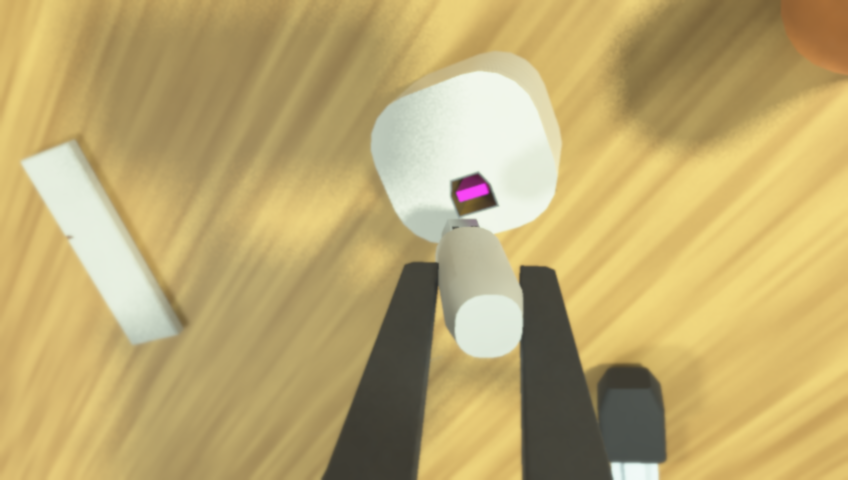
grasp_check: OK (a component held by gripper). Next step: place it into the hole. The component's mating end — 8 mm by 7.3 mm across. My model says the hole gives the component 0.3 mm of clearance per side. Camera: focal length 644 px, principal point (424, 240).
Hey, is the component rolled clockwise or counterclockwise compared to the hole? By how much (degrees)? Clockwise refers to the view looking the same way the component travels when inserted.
clockwise, 22°

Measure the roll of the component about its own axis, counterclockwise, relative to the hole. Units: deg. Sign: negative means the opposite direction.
-22

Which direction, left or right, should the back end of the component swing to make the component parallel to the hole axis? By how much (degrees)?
left, 13°

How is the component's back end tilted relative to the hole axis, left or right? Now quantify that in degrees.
right, 13°

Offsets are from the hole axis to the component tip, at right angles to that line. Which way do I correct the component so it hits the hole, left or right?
left

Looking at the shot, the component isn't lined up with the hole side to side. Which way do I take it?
Left

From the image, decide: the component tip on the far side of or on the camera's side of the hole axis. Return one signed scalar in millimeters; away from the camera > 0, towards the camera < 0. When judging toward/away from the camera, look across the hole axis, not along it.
3.7

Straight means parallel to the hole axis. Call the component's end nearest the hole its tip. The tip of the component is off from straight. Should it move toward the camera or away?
toward

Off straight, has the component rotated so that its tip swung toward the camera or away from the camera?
Away from the camera

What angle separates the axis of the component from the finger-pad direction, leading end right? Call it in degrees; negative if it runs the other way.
-9
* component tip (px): (461, 236)
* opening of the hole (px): (471, 194)
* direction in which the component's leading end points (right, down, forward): [-0.04, -0.34, 0.94]
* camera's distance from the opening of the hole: 13.6 cm
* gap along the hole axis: 12.2 mm
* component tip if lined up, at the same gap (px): (461, 217)
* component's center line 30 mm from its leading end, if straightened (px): (427, 317)
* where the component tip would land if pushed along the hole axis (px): (471, 212)
